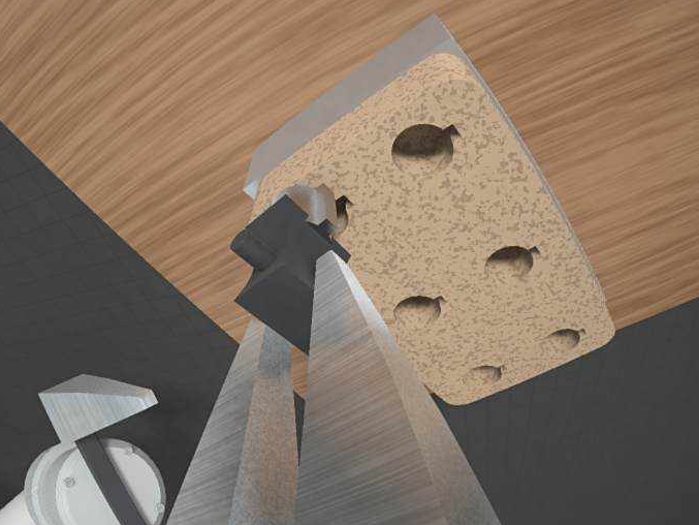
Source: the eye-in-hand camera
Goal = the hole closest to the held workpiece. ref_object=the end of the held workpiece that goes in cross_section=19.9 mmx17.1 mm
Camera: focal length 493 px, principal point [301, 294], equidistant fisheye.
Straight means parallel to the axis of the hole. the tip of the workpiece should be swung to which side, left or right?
right

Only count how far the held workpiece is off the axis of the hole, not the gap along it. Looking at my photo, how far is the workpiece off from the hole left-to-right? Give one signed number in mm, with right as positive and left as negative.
-6.3 mm

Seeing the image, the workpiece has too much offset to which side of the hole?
The left

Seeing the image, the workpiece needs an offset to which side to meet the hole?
The right

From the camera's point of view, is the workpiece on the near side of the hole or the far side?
The near side.

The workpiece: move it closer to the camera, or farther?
Farther

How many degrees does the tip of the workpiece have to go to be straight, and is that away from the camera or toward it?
5°, toward the camera

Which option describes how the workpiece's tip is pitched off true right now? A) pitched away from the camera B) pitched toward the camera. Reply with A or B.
A

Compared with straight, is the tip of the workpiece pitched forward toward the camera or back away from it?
The tip is pitched back away from the camera.
